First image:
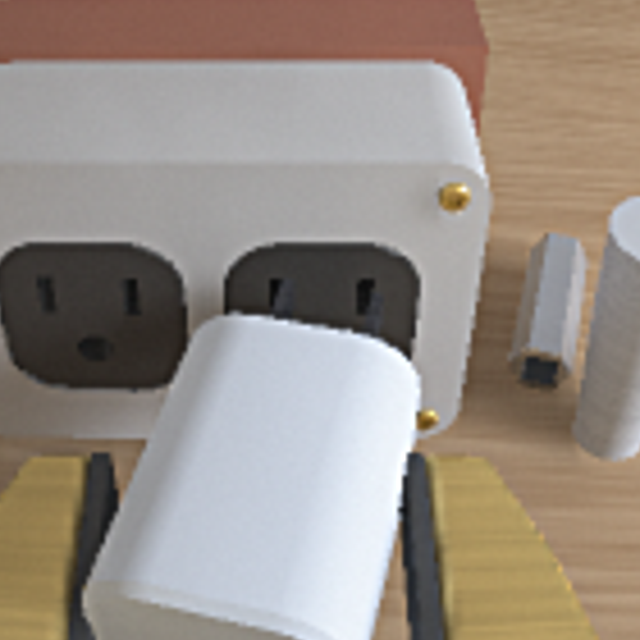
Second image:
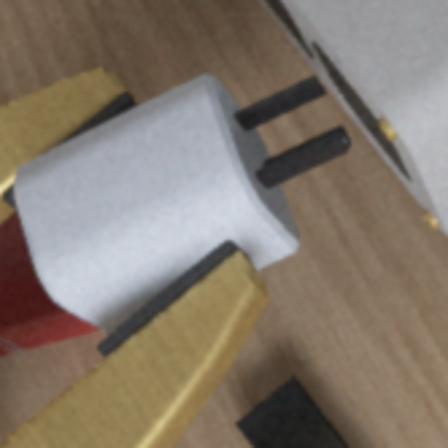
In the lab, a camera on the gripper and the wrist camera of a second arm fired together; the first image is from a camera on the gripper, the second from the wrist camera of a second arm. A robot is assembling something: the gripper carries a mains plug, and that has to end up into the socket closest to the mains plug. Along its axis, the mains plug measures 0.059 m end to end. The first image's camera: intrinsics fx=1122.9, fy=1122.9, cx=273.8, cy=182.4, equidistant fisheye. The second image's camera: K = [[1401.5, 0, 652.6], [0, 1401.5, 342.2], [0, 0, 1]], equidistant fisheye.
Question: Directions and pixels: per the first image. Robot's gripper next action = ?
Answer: Tilt the mains plug's back end 15 degrees right, pivoting on its tip. Shift the mains plug 2 mm left and 4 mm to the far side. Then guide it straight in.
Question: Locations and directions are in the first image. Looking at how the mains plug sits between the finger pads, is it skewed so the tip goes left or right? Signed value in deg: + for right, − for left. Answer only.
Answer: 15
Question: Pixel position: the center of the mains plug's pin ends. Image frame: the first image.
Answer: (332, 325)
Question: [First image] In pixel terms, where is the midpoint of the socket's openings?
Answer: (320, 322)
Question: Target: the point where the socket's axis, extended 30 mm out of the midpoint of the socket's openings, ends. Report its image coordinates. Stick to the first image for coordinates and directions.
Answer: (327, 480)
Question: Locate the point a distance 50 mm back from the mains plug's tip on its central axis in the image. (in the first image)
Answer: (237, 623)
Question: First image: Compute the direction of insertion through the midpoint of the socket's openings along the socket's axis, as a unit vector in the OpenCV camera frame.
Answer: [0.00, -0.60, 0.80]
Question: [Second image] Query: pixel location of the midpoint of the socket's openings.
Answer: (361, 111)
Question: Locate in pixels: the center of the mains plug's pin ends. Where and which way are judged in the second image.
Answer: (339, 123)
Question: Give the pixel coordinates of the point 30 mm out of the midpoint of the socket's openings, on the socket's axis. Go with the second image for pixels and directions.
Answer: (234, 207)
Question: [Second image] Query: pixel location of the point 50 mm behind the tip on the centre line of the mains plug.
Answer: (103, 236)
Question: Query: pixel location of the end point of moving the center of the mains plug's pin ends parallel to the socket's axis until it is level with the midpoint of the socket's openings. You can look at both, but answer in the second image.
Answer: (361, 107)
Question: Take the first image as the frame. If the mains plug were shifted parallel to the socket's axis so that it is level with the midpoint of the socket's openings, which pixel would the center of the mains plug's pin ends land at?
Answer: (330, 302)
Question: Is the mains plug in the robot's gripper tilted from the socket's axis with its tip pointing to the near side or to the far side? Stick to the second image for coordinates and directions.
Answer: near side
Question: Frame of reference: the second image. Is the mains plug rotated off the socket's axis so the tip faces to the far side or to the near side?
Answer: near side
